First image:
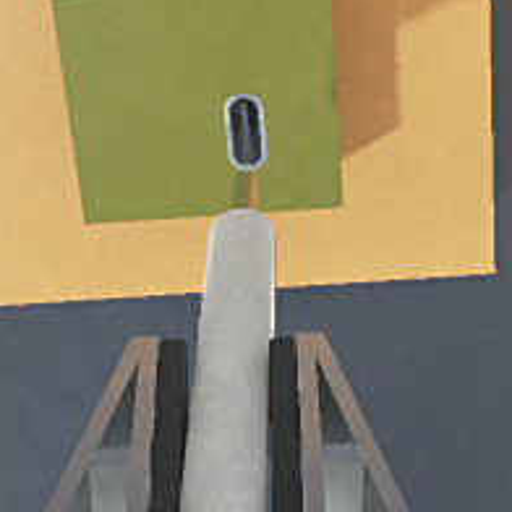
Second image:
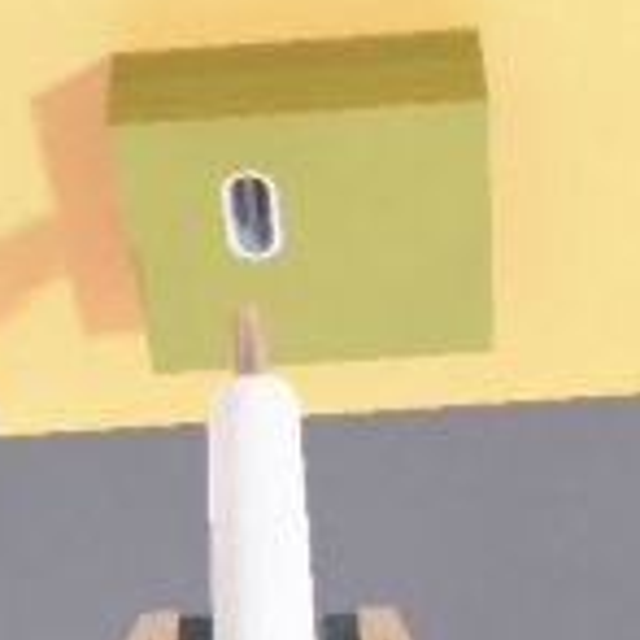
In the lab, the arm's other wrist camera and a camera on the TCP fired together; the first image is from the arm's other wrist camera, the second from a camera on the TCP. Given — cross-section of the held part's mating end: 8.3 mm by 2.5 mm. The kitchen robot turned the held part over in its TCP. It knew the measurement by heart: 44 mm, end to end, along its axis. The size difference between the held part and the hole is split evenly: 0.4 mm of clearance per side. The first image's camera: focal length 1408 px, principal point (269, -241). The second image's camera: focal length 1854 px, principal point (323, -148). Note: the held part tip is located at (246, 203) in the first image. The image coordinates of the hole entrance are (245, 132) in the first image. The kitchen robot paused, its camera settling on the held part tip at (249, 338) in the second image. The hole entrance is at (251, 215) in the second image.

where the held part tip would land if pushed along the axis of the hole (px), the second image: (249, 216)
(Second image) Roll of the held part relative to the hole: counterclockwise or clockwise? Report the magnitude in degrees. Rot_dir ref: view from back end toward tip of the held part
4 degrees clockwise
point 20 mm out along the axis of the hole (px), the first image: (244, 257)
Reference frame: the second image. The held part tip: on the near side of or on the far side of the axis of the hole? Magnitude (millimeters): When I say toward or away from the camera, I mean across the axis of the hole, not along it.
0 mm
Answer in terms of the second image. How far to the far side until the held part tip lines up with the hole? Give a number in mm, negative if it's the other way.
0
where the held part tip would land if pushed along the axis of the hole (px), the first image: (247, 131)
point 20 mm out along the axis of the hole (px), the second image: (251, 426)
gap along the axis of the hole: 12 mm
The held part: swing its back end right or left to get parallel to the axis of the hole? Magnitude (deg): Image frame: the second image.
2 degrees left
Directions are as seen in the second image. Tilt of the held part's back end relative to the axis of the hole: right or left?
right
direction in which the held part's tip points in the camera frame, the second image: [-0.07, -0.60, 0.80]
